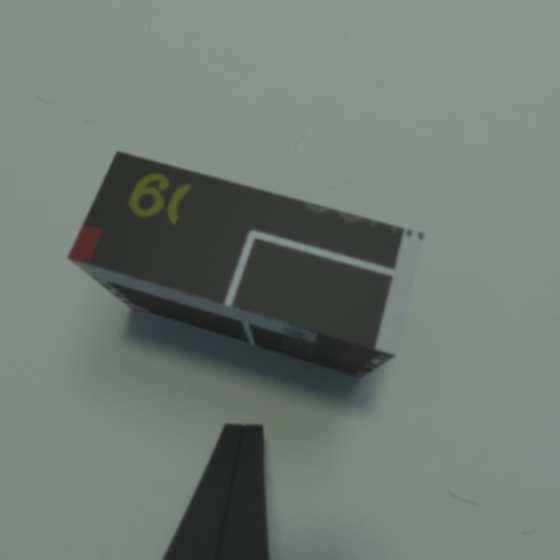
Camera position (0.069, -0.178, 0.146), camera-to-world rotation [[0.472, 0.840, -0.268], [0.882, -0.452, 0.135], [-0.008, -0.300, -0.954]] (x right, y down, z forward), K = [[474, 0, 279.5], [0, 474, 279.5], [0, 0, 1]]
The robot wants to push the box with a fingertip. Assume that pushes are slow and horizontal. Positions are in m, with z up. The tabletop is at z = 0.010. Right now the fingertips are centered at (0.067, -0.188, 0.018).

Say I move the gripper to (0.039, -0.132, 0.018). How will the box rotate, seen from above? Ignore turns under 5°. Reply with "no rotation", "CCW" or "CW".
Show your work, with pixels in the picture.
The push goes from (244, 443) to (375, 256).
In the picture, it goes mostly up.
The center of mass is at (252, 276). Projected to the push's height, it's at (256, 291).
The push's line passes right of the center of mass.
Pushing up, right of the center of mass, turns it counterclockwise.
Answer: CCW

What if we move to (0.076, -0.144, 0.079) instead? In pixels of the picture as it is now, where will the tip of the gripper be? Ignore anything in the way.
(521, 355)

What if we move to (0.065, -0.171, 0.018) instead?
(301, 403)

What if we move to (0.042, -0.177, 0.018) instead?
(240, 339)
